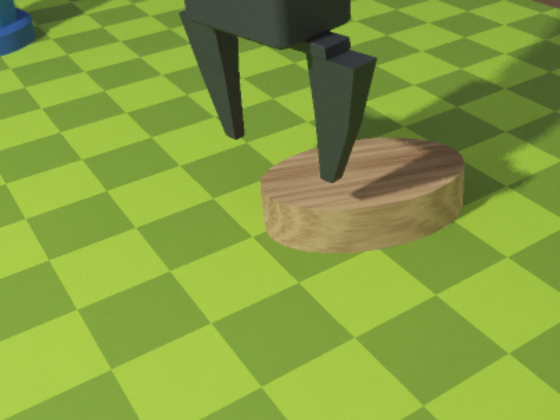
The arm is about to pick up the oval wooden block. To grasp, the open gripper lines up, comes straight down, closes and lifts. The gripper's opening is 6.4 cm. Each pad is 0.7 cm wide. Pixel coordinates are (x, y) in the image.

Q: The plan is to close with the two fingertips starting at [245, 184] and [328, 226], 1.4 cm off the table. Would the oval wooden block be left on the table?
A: Yes
